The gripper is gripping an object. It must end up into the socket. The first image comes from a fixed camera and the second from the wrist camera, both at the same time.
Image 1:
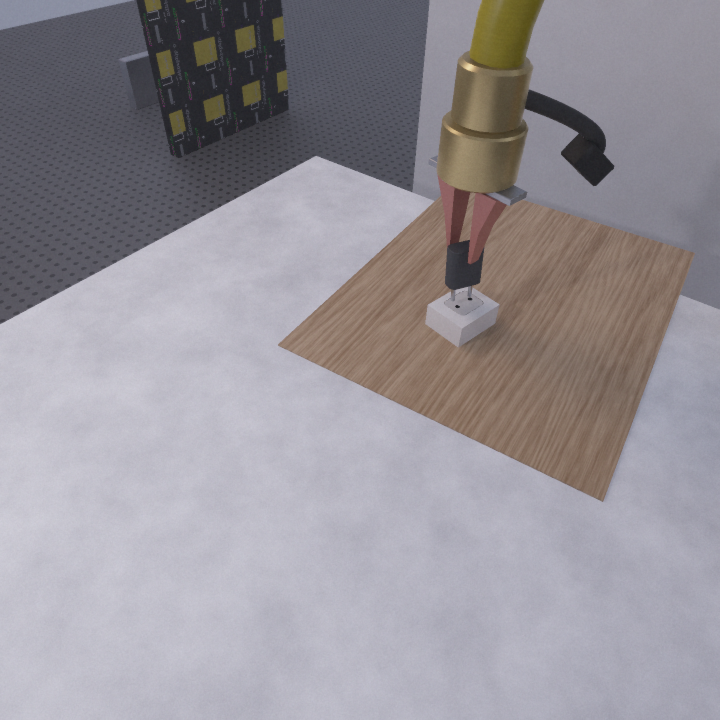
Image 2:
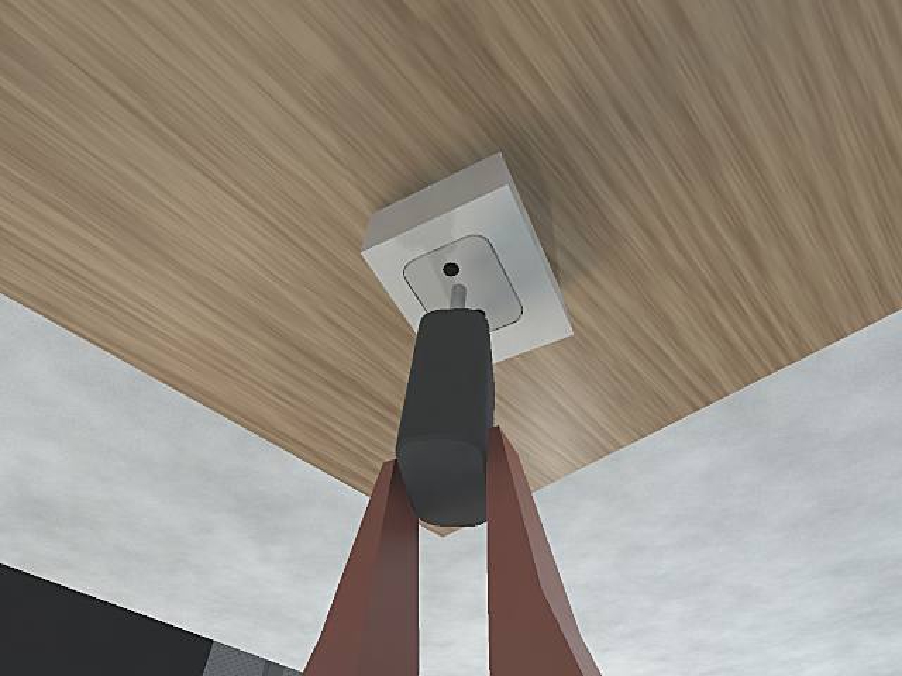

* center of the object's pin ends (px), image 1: (460, 298)
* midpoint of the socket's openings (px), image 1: (463, 302)
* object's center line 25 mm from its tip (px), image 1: (463, 277)
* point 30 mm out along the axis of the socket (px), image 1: (468, 278)
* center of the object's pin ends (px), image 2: (462, 314)
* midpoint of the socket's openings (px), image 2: (464, 293)
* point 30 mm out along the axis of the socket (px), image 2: (467, 357)
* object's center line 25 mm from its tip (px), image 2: (457, 373)
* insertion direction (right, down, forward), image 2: [0.00, -0.63, 0.78]
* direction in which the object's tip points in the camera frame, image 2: [0.07, -0.66, 0.75]
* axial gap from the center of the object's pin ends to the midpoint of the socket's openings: 6 mm
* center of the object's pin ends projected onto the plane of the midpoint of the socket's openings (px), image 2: (462, 303)
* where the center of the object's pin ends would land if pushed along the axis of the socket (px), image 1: (460, 302)

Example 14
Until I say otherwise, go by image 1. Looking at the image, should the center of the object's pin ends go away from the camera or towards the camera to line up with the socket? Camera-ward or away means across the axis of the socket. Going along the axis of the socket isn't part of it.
away

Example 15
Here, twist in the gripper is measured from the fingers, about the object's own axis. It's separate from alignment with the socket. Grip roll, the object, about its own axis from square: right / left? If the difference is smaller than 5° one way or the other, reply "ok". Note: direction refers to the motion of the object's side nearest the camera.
left

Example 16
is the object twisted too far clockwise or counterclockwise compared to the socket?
clockwise

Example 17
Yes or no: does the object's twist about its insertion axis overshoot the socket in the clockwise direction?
Yes

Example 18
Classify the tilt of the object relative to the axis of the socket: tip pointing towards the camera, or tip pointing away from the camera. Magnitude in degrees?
3° towards

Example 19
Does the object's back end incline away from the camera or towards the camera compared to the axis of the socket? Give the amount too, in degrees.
3° away
